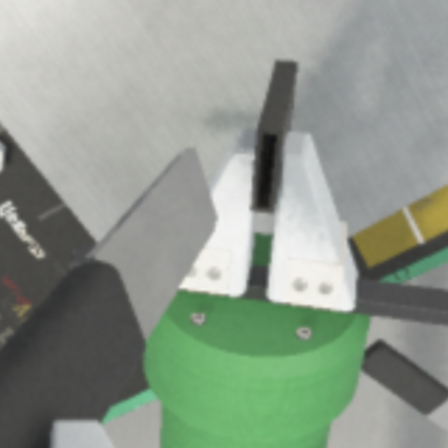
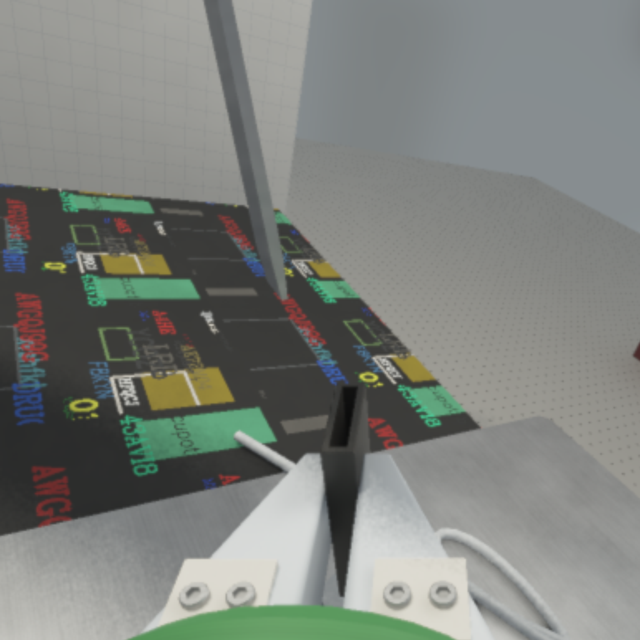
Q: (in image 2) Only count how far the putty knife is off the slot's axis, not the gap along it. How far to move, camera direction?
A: 12.2 mm toward the camera.
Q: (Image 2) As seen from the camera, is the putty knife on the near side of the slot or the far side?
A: far
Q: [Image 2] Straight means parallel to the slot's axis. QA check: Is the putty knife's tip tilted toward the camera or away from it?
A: The tip is tilted 10° toward the camera.
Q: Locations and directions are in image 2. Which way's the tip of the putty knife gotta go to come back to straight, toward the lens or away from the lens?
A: Away
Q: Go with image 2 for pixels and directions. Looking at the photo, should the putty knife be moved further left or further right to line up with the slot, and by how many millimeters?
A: Further right, 11.2 mm
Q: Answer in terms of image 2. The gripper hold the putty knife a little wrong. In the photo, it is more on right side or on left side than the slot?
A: Left side
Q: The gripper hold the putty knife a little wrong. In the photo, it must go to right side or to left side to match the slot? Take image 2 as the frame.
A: Right side
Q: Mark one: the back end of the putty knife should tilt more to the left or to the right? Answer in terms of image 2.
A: right
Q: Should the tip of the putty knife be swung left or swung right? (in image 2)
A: It should be swung left.
